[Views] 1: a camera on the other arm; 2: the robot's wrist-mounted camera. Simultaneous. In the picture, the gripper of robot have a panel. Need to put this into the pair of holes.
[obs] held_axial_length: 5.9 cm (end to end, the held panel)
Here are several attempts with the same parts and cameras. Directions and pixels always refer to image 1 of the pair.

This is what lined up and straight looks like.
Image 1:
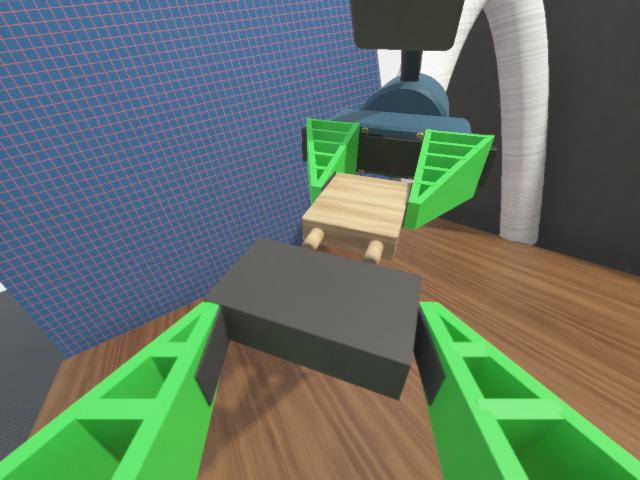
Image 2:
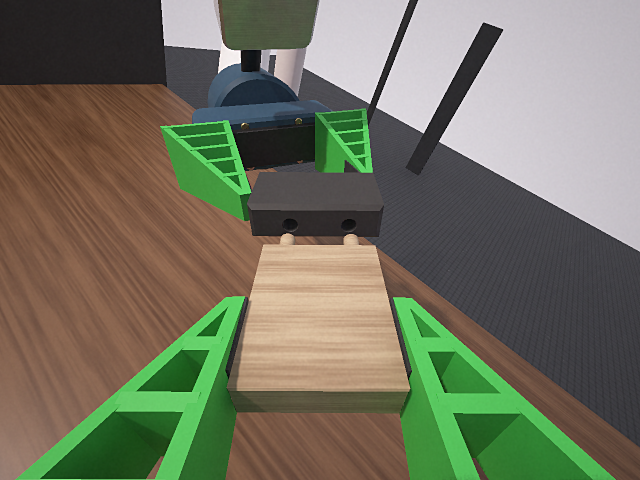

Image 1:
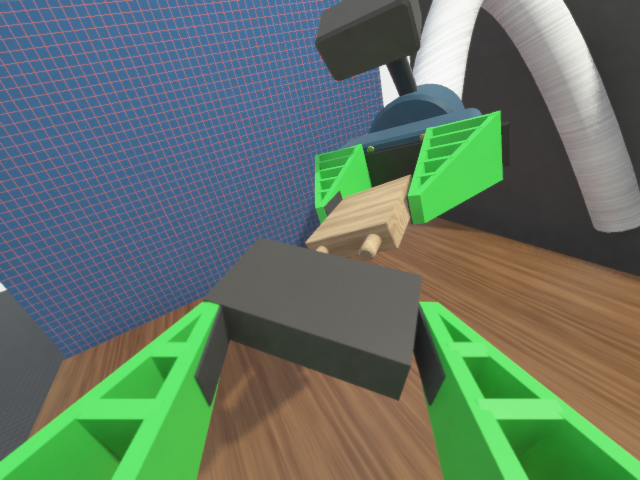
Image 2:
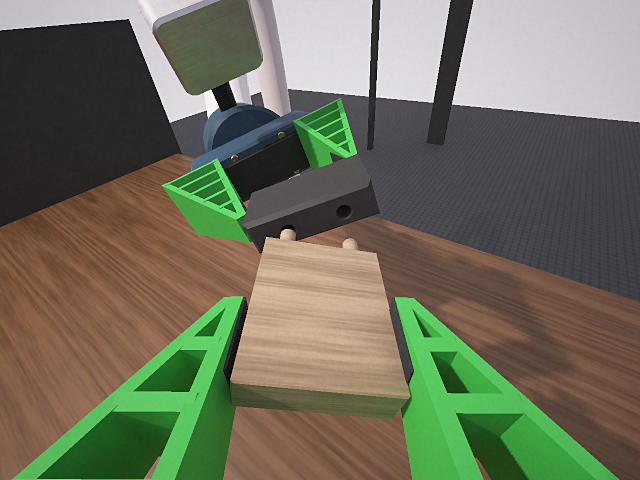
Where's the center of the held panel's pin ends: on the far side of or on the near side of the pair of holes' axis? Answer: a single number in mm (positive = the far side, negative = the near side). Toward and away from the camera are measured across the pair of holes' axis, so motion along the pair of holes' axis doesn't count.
2.4
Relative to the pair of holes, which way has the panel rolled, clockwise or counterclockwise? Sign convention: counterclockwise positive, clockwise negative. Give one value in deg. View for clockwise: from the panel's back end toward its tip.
-30.5
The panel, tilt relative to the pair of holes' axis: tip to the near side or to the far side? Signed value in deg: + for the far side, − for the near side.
0.0
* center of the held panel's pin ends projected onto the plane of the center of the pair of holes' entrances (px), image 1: [330, 276]
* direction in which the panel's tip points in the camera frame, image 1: [-0.42, 0.52, -0.74]
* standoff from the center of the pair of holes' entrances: 8.7 mm
